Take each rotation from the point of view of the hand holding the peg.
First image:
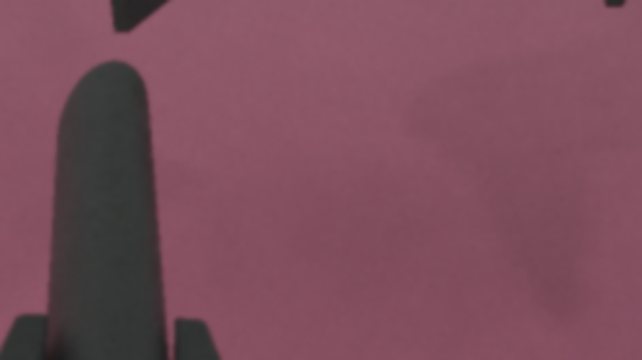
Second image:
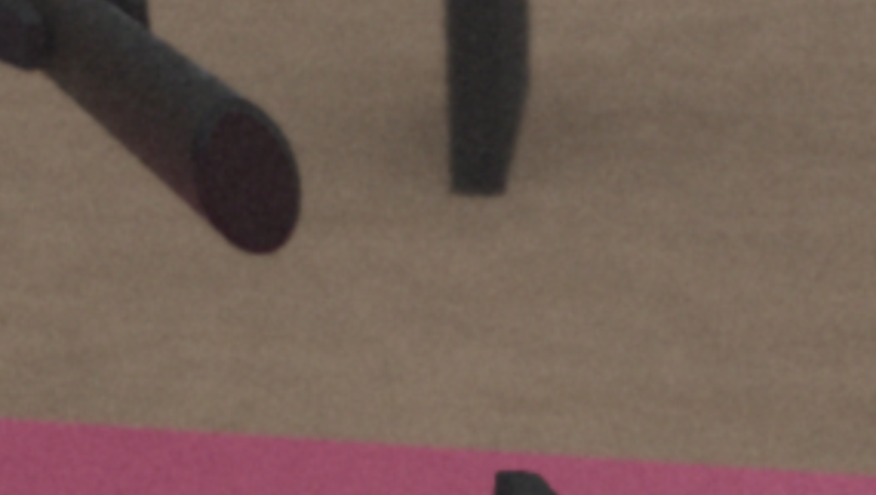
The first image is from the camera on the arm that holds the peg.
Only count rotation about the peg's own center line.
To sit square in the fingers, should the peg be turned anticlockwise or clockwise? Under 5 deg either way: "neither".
Anticlockwise

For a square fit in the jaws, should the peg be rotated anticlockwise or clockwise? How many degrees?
Anticlockwise, 14 deg
